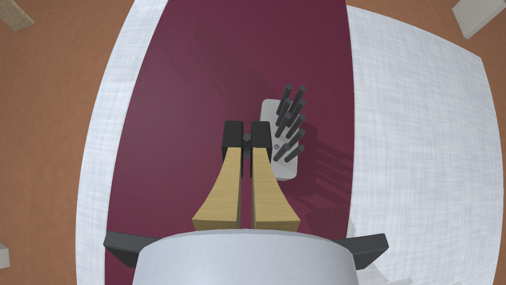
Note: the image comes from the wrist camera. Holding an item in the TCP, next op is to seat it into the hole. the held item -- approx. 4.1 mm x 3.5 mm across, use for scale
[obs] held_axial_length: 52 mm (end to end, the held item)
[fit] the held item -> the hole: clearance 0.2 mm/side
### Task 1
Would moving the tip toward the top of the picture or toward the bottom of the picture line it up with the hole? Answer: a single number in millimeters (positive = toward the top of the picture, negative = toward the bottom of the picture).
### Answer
10.7

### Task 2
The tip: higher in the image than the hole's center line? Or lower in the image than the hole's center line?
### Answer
Lower

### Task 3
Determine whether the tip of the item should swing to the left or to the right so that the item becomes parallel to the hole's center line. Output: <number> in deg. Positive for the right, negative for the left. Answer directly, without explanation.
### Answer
0

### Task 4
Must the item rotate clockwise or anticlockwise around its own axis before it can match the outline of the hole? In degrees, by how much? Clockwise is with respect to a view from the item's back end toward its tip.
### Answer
Hard to tell from this view: probably between 27° clockwise and 17° anticlockwise. A closer look or another angle would help.
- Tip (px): (246, 156)
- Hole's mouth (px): (276, 147)
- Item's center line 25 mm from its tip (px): (246, 149)

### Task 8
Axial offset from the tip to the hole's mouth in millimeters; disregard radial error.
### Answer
Can't tell exactly when looking along the axis: probably 13 to 31 mm. A look from the side would settle it.
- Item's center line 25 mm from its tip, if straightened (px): (246, 149)
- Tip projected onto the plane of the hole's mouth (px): (246, 161)
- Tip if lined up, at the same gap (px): (281, 140)
